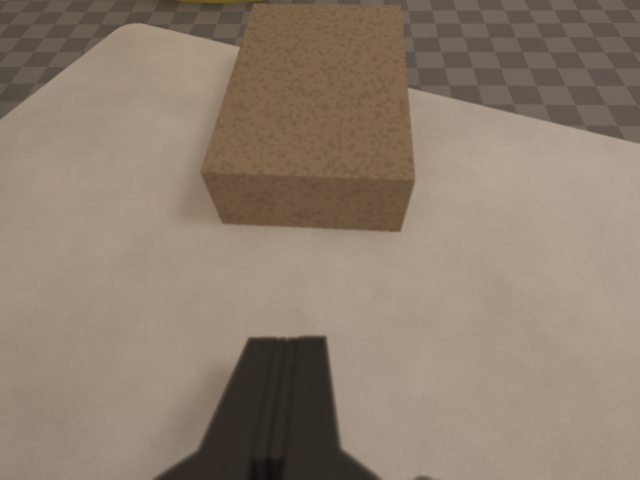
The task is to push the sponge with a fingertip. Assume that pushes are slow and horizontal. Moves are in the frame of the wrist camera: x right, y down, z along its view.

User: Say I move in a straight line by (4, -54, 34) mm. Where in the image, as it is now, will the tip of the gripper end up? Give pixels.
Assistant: (308, 182)

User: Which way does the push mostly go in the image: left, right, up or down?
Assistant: up

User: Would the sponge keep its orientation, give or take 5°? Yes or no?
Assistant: Yes

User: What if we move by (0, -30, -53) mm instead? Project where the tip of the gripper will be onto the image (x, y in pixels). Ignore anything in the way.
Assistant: (252, 272)

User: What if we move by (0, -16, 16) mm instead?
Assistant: (293, 299)
